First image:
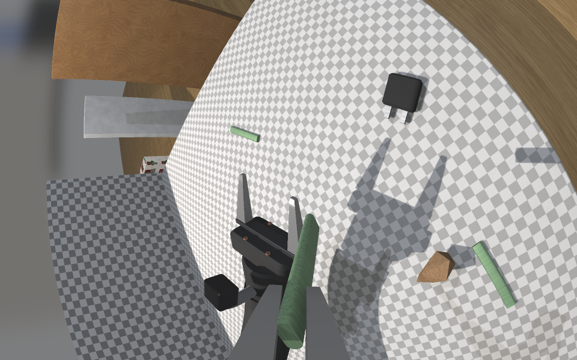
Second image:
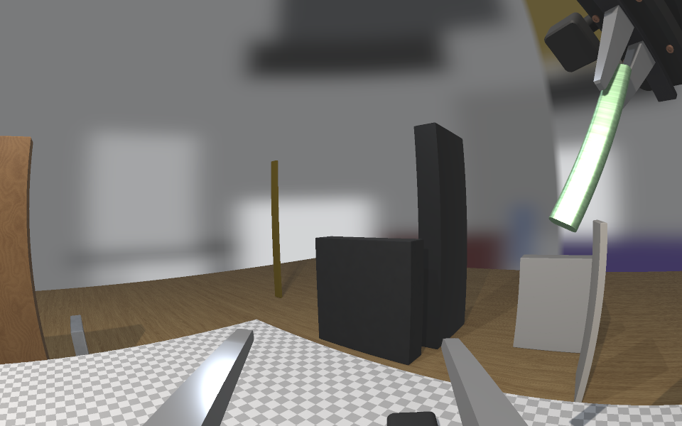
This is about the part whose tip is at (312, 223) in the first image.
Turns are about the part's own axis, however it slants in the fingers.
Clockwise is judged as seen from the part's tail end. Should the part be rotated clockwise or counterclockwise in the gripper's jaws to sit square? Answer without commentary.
Clockwise

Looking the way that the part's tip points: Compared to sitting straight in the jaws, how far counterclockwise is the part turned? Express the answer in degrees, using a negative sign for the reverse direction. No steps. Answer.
28

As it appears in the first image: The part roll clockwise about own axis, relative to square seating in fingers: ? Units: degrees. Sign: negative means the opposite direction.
-28
